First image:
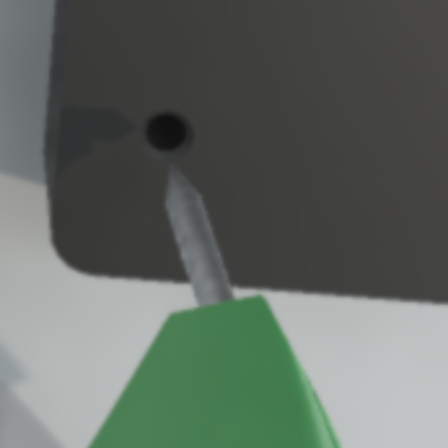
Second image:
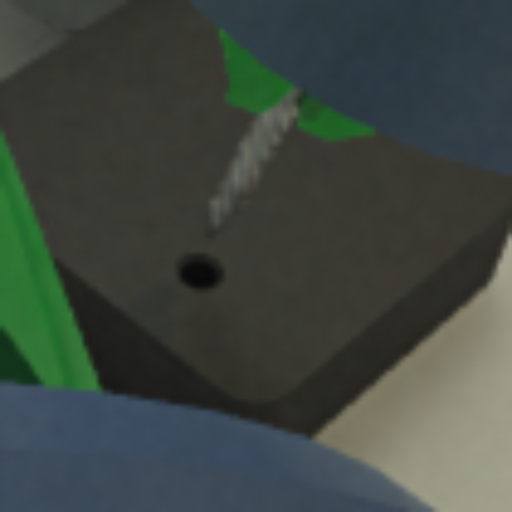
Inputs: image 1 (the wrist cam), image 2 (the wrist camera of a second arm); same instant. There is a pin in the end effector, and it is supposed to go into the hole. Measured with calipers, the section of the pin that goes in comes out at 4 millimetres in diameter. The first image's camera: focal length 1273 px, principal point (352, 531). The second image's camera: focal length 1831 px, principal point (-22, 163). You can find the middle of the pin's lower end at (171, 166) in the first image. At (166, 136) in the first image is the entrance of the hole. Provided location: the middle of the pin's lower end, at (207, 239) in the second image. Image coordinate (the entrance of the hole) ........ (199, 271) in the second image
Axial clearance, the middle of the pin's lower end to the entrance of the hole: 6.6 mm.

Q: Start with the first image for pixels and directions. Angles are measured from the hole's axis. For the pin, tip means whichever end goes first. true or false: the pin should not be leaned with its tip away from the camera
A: false
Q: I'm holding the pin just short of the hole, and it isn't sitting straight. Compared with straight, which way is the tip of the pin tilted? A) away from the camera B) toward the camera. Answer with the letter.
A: B
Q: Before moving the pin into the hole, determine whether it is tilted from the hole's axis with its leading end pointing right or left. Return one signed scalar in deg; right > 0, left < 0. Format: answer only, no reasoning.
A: -4
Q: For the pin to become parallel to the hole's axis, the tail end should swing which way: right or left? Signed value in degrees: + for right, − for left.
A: -4
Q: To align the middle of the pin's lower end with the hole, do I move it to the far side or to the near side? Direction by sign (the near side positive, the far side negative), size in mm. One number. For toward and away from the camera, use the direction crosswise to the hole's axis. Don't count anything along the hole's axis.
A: 0
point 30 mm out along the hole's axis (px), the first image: (198, 283)
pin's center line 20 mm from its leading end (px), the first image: (212, 291)
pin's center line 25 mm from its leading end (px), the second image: (280, 106)
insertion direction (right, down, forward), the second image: [-0.05, 0.69, 0.72]
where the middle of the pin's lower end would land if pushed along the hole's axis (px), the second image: (199, 272)
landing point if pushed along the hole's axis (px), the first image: (165, 137)
